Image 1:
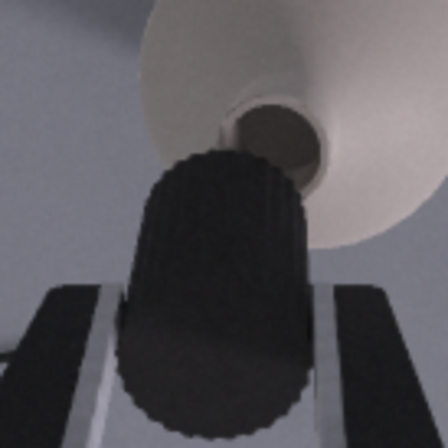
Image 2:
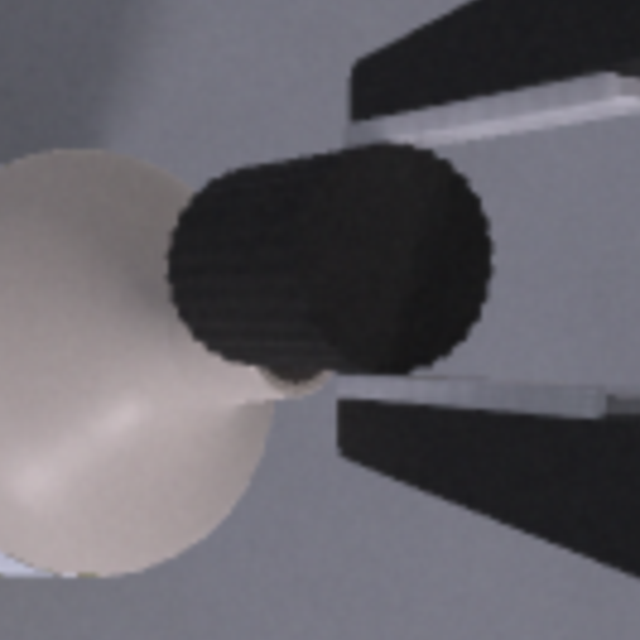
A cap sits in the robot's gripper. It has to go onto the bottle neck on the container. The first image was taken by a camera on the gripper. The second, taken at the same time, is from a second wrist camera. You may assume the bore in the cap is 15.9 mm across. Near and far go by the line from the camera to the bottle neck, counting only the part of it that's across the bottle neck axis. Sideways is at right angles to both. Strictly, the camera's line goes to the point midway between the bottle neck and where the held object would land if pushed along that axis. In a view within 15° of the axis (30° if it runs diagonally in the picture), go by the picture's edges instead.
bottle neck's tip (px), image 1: [272, 151]
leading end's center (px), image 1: [225, 221]
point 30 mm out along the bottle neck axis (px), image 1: [232, 245]
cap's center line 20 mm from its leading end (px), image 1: [216, 327]
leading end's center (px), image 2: [256, 266]
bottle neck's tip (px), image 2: [292, 326]
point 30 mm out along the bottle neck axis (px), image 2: [519, 286]
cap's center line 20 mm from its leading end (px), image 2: [366, 260]
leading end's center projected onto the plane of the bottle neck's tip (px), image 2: [232, 272]
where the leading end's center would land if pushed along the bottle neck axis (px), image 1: [230, 210]

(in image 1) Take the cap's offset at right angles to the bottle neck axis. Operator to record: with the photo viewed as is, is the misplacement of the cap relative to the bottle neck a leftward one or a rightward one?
Leftward

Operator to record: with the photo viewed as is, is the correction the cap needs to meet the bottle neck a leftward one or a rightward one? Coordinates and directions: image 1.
Rightward

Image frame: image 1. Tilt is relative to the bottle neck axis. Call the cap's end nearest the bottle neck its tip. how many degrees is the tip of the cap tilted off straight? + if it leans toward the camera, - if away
+8°

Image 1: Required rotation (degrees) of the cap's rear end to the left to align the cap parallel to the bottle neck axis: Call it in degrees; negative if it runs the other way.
11

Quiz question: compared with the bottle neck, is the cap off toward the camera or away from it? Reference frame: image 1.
Away from it
